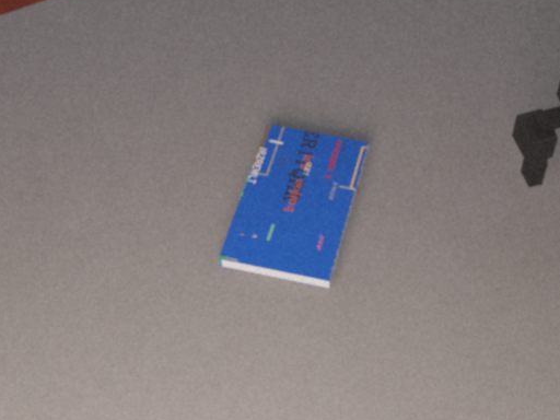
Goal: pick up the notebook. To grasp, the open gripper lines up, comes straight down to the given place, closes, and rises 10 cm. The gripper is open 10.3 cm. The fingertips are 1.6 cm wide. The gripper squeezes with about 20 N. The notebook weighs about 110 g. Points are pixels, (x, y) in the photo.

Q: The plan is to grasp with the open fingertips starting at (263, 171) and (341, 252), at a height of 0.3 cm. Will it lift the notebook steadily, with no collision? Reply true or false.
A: false
